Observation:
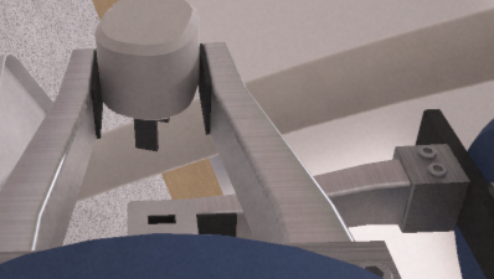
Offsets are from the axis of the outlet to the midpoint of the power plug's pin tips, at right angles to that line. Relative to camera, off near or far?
Far
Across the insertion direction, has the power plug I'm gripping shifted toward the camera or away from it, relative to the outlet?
It has shifted away from the camera.
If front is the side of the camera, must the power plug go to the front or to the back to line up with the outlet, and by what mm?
To the front, 20.5 mm.
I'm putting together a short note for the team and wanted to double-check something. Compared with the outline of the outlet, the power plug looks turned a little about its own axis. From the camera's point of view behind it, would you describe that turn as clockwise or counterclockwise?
Clockwise
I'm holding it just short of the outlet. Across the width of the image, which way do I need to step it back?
To the right.
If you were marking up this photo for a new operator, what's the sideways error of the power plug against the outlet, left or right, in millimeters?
Left, 1.4 mm
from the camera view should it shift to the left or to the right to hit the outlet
to the right
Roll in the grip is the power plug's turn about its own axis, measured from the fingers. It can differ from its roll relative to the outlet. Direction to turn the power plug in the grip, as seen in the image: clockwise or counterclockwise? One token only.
counterclockwise
